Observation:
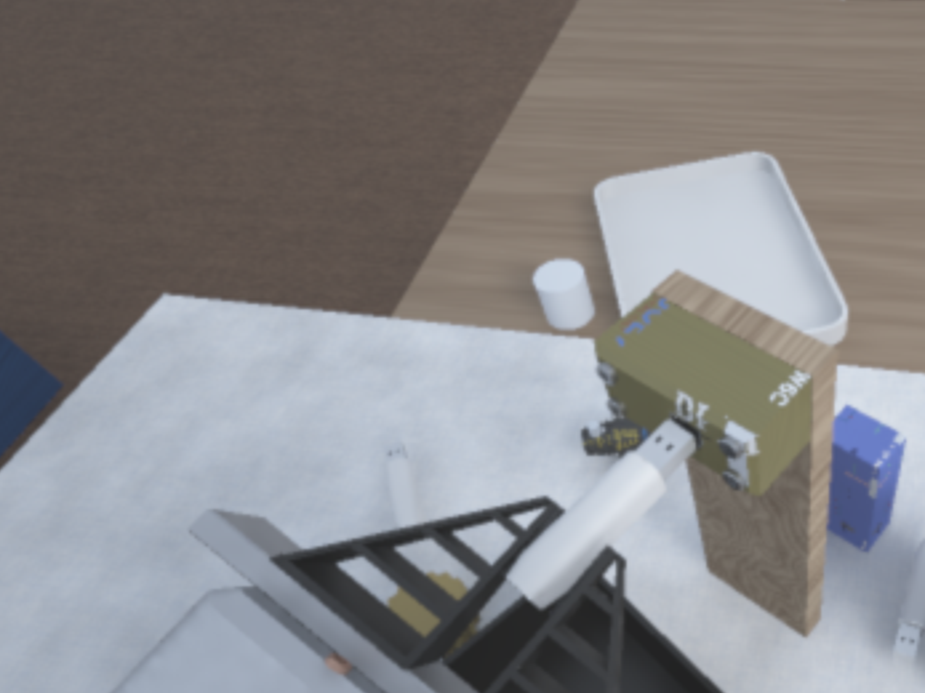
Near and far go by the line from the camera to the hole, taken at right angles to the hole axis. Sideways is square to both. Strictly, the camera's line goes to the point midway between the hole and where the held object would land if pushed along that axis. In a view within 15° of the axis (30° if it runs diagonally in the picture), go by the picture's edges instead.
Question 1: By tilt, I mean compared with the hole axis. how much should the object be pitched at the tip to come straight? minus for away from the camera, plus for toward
-6.9°
